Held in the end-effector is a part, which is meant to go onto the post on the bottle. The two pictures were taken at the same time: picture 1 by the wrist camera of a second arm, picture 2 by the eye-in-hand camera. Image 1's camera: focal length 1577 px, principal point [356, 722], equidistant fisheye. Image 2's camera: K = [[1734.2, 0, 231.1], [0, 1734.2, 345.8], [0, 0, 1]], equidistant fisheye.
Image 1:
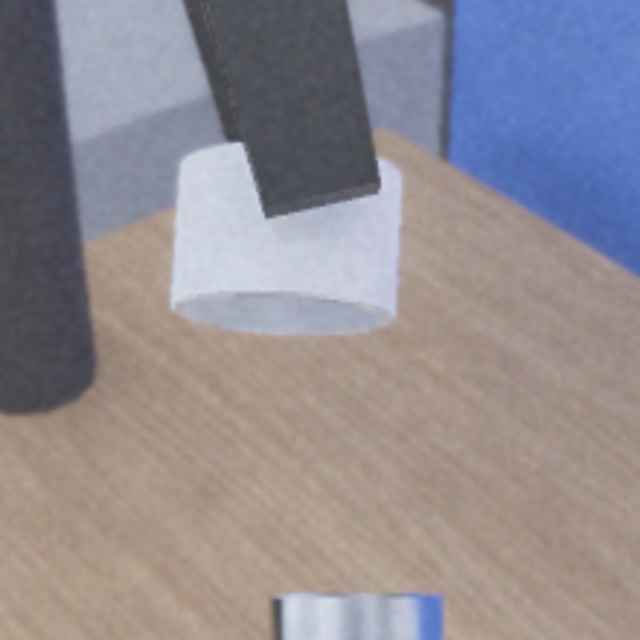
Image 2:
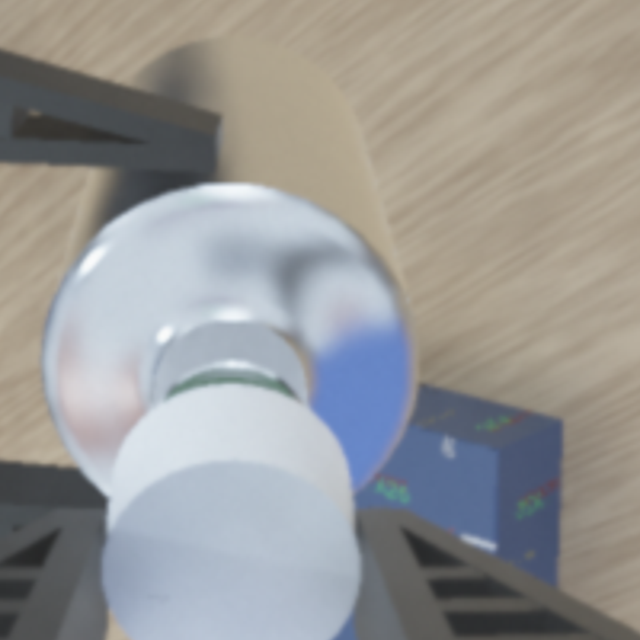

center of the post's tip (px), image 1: [356, 594]
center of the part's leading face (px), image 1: [282, 315]
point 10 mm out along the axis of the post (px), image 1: [356, 492]
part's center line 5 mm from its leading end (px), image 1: [285, 266]
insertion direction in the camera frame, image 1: [0.00, 1.00, 0.08]
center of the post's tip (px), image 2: [230, 438]
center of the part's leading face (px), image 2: [231, 490]
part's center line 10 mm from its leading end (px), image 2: [231, 545]
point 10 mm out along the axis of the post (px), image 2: [230, 478]
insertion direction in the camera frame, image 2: [0.00, -0.36, 0.93]
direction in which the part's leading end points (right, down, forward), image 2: [0.00, -0.41, 0.91]
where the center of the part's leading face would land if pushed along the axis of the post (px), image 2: [231, 376]
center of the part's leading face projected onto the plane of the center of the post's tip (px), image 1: [282, 594]

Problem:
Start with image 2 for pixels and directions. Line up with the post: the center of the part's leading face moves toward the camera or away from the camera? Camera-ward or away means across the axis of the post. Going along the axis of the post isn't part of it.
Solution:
away

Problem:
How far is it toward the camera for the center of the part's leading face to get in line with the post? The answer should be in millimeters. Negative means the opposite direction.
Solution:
-7.2

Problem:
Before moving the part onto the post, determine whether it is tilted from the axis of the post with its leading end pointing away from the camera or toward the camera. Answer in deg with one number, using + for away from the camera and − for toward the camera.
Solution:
-3

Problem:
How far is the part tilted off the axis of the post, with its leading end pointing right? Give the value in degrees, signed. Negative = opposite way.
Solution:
0

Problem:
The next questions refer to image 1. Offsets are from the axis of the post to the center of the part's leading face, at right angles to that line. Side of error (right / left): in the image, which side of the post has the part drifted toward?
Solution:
Left

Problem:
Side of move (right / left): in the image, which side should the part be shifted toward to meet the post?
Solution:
Right
